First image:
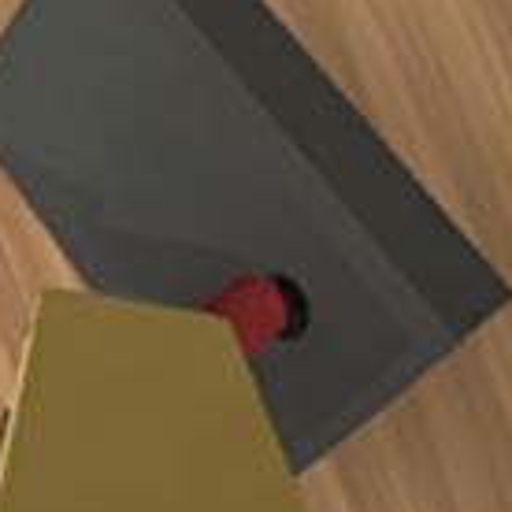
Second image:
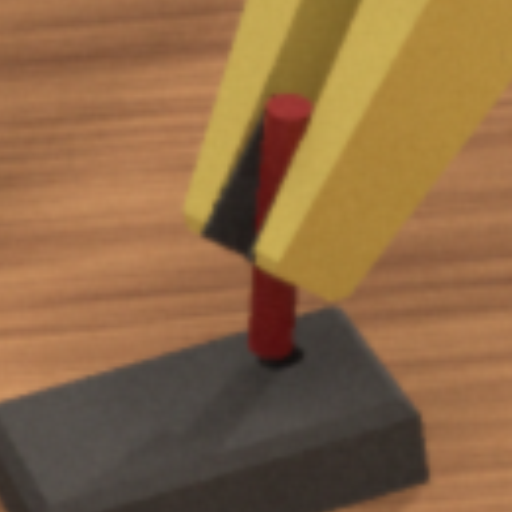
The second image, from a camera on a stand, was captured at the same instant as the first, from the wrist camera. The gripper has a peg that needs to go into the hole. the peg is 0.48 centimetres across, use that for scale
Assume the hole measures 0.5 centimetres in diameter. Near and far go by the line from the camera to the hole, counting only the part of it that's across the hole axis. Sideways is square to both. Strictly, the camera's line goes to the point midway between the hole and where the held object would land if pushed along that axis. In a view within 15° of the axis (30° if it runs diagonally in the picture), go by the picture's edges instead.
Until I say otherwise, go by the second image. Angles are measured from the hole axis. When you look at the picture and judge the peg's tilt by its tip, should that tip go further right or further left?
The tip should go further right.
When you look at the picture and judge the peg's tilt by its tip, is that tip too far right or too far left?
The tip is too far left.
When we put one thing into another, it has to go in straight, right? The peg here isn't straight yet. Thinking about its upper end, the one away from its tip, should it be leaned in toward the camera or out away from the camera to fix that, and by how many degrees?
Out away from the camera, 5 degrees.
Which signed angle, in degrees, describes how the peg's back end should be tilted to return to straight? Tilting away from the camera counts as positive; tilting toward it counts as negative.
+5°
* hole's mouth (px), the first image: [280, 306]
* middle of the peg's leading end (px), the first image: [256, 304]
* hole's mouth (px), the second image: [280, 356]
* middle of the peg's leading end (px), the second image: [269, 345]
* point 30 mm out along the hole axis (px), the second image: [242, 108]
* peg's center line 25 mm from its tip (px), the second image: [286, 146]
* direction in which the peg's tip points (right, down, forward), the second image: [-0.13, 0.80, 0.59]
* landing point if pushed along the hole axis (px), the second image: [272, 358]
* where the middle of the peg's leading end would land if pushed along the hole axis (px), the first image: [271, 295]
